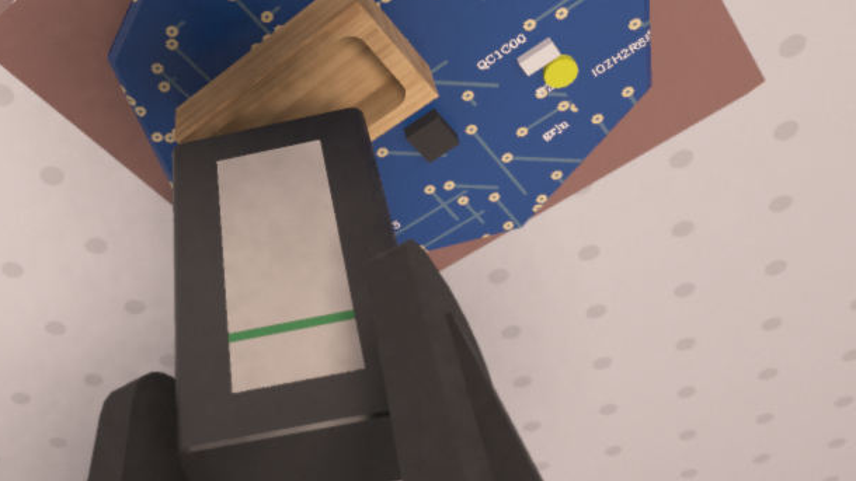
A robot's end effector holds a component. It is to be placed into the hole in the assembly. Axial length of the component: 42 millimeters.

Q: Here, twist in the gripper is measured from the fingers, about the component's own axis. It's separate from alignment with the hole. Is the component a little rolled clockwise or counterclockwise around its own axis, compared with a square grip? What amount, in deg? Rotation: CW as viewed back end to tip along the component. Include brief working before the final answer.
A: Across its tip, its midline runs from (181, 180) to (368, 140)
Square in the fingers, that would run from (195, 203) to (357, 114)
So it's rolled about 21° clockwise
Final answer: clockwise, 21°
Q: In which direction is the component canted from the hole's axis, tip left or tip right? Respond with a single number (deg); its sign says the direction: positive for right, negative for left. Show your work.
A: Tip at (273, 160)
30 mm back along its center line: (300, 356)
If it were straight, that would be at (289, 351)
The difference has a component of 10.8 px right
At about 10.52 px/mm, that's 10.8 / 10.52 = 1.0 mm
Its back end leans asin(1.0 / 30) = 2° that way, so its tip points left
Final answer: -2
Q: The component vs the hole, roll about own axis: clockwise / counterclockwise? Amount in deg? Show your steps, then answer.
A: Across its tip, its midline runs from (181, 180) to (368, 140)
Matched to the hole, that would run from (203, 210) to (350, 106)
So it's rolled about 29° clockwise
Final answer: clockwise, 29°
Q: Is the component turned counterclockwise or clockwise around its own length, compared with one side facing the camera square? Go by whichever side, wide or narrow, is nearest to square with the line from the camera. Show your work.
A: Across its tip, its midline runs from (181, 180) to (368, 140)
Square to the camera, that would run from (179, 173) to (368, 147)
So it's rolled about 5° counterclockwise
Final answer: counterclockwise
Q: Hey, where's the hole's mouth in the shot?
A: (305, 120)
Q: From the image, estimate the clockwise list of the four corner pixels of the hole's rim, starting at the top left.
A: (200, 143), (353, 28), (413, 96), (263, 199)
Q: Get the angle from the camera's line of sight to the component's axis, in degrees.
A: 39°
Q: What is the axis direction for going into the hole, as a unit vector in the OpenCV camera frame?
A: [-0.04, -0.69, 0.72]
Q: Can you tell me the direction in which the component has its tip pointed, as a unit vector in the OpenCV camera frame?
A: [-0.08, -0.71, 0.70]
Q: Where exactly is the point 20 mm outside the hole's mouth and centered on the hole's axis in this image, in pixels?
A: (318, 227)
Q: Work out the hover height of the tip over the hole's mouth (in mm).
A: 6.8 mm
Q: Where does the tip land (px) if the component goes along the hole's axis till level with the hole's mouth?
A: (271, 127)
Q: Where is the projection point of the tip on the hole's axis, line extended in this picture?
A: (309, 153)
